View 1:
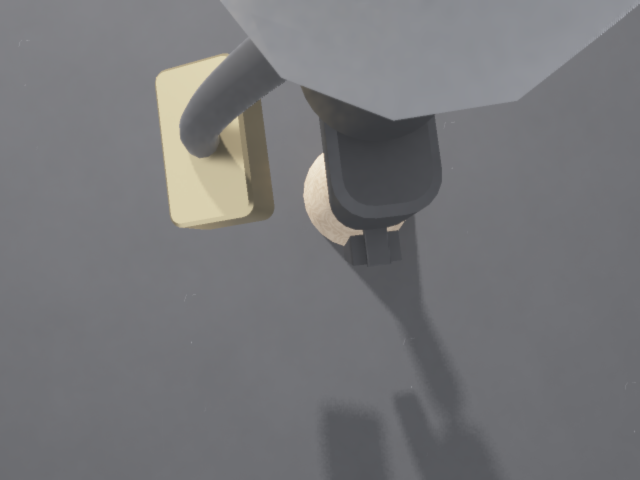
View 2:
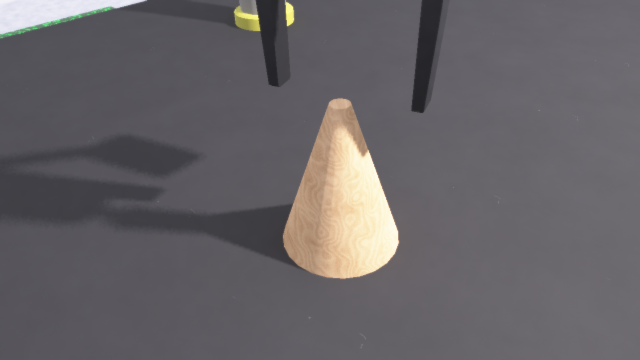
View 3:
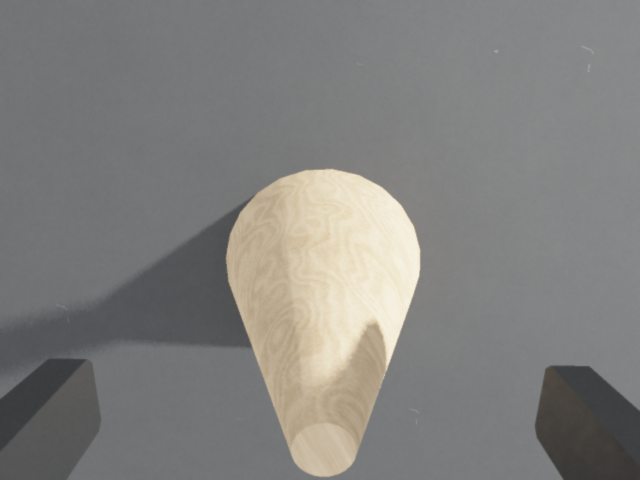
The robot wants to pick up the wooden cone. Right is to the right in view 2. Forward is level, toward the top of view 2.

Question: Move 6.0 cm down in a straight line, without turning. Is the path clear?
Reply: Yes
